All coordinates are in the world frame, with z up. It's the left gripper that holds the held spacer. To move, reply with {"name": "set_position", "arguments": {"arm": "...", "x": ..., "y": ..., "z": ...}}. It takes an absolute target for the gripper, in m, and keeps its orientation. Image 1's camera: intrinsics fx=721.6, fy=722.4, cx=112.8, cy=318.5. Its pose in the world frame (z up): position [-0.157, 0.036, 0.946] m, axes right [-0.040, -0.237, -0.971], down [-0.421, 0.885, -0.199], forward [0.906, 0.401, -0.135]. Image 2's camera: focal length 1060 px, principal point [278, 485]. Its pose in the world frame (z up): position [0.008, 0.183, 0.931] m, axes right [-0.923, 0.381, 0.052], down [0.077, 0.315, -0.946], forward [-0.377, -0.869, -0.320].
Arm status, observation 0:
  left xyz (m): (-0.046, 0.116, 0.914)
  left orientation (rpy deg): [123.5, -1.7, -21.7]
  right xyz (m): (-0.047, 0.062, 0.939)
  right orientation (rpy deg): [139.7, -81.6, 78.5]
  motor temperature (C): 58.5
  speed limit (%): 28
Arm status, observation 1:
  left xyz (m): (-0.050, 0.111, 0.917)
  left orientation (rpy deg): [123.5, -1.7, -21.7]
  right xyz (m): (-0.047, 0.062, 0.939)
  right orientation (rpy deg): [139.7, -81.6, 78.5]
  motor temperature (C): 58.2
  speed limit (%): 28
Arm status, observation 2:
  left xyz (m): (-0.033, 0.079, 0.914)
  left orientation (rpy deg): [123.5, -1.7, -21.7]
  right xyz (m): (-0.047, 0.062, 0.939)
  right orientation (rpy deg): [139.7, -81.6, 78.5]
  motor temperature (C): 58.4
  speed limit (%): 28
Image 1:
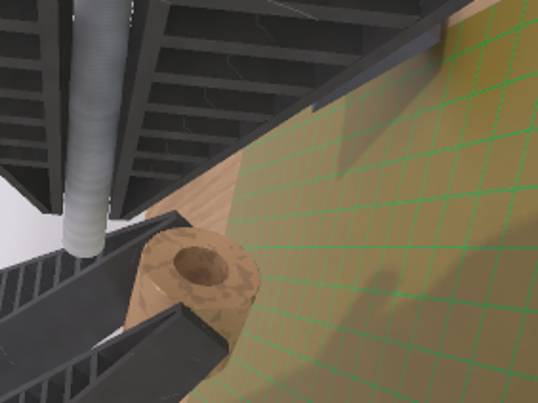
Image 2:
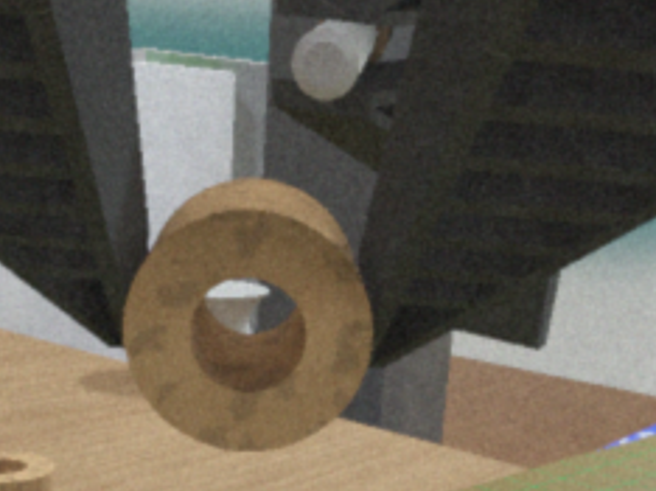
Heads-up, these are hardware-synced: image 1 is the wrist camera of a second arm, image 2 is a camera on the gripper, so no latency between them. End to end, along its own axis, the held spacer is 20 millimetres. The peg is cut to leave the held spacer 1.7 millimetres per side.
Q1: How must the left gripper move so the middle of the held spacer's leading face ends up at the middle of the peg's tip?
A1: {"name": "set_position", "arguments": {"arm": "left", "x": -0.041, "y": 0.078, "z": 0.937}}
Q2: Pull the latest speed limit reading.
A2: 28%
